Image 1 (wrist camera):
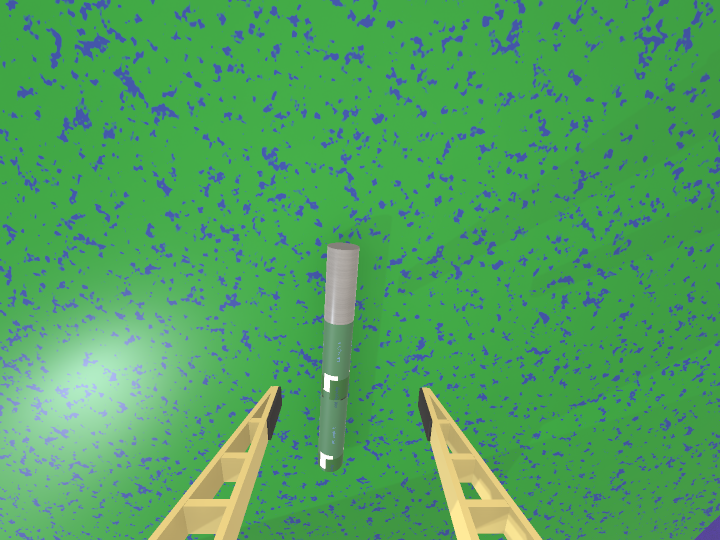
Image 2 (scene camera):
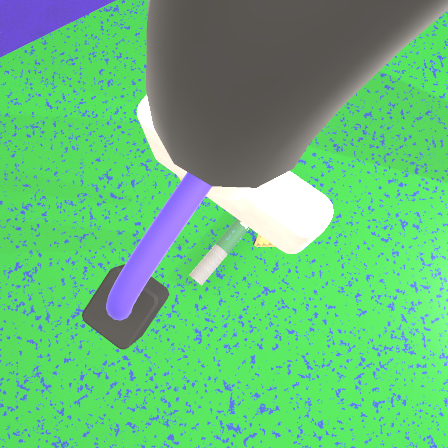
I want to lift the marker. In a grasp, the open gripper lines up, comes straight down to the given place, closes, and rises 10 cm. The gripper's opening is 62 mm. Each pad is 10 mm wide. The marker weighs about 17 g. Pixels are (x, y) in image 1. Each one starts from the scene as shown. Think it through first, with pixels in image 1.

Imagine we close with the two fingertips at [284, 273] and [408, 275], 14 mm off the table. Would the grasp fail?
Way in: clear.
The fingers overlap it by 2 mm from their tips.
They meet a corner or a slope.
That's too steep for friction to hold.
Answer: Yes.

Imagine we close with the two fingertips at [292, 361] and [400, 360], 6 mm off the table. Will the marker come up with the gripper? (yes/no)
Way in: clear.
The fingers overlap it by 10 mm from their tips.
Width at the pads: 16 mm
Once gripped, the pads press on it head-on.
Weight: about 17 g
Center of mass: [336, 365], 1 mm horizontally from the middle of where it's gripped
The pads can hold that.
Answer: yes
